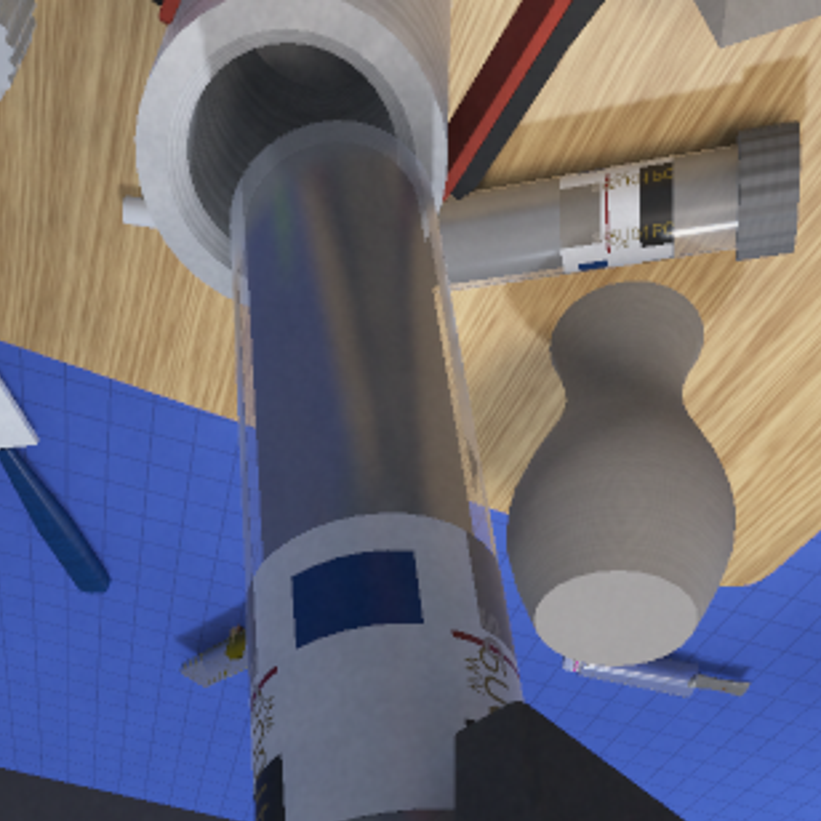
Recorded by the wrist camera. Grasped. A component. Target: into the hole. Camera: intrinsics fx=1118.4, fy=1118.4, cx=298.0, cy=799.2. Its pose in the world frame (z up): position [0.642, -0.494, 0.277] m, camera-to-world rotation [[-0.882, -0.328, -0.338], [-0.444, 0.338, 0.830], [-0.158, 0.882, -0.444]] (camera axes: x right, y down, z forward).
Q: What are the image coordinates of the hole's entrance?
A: x=290, y=170
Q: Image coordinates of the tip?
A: x=331, y=217
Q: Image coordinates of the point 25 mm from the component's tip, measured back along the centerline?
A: x=349, y=380
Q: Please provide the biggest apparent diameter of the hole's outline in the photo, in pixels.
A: 224
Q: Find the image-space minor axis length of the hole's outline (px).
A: 209
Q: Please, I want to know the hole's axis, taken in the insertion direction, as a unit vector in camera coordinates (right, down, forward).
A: [0.09, -0.82, 0.57]
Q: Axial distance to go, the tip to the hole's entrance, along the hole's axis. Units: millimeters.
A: 3.2 mm
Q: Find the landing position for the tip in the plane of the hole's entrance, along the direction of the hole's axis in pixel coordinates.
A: x=333, y=202
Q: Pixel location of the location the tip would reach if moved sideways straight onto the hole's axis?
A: x=287, y=185
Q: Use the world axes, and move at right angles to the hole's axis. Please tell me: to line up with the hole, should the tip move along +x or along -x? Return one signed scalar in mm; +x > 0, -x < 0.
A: 5.7
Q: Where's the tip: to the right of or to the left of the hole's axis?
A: Right
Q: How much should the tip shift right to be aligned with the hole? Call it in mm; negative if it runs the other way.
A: -5.2
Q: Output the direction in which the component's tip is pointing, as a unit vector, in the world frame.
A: [0.18, 0.11, -0.98]
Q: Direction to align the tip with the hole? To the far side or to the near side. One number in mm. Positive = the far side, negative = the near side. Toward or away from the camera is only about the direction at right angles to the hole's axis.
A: -2.4
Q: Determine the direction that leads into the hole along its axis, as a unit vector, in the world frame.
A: [0.00, 0.15, -0.99]
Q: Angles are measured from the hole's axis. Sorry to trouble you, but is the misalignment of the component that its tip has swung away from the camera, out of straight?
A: No
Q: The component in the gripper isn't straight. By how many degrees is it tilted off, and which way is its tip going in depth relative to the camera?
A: 6°, tip toward the camera
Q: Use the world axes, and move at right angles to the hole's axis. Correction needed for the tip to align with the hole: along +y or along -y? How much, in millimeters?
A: 0.5 mm -y
